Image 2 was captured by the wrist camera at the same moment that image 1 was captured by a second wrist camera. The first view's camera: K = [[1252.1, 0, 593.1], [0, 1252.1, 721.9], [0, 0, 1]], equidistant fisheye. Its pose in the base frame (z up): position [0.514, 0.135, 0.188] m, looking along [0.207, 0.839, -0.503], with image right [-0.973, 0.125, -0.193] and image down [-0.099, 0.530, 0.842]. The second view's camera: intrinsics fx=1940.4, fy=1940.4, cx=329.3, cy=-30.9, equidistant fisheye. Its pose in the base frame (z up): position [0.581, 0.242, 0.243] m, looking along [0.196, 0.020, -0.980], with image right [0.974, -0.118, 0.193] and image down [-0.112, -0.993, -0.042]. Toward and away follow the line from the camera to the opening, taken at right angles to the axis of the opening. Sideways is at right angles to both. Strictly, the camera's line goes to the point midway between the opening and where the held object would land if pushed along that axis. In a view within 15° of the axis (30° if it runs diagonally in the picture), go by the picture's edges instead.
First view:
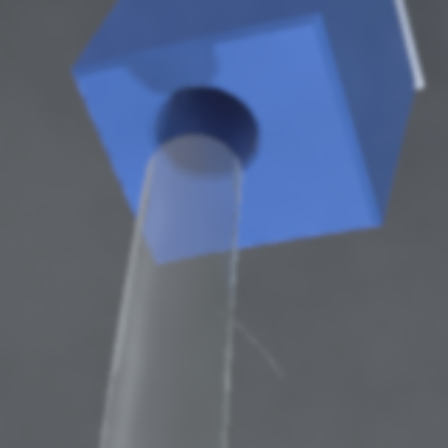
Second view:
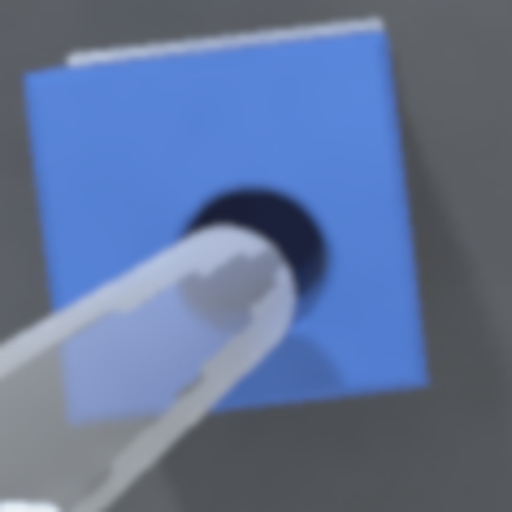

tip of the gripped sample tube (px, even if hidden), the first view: (194, 173)
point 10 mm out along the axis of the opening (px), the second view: (249, 277)
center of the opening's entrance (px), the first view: (204, 133)
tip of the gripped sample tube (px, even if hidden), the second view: (228, 293)
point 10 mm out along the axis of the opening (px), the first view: (187, 171)
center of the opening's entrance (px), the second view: (253, 264)
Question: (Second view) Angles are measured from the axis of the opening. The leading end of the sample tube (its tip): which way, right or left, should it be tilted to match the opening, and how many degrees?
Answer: Left, 11°
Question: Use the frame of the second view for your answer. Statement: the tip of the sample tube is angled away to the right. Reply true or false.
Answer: true
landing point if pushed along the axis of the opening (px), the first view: (216, 125)
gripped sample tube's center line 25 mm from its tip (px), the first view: (181, 277)
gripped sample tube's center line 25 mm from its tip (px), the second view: (160, 345)
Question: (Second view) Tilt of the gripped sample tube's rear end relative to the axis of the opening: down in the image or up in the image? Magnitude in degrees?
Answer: 2° down
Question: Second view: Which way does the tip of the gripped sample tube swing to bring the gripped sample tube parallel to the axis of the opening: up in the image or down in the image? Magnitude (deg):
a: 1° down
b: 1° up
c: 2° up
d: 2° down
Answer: d
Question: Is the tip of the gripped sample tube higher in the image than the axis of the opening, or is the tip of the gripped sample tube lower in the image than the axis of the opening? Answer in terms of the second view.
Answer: lower
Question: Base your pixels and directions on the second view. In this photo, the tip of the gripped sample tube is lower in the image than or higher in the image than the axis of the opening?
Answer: lower
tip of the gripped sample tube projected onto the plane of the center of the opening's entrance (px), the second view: (234, 275)
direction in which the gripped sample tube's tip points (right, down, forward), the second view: [0.17, -0.01, 0.98]
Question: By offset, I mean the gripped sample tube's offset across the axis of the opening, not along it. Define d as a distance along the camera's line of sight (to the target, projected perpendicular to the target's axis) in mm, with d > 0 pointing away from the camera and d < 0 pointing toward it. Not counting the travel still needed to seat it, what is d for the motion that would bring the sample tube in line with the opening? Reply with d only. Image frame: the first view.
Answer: 2
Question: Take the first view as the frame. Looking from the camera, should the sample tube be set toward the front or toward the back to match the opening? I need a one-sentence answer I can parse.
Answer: It should be set toward the back.
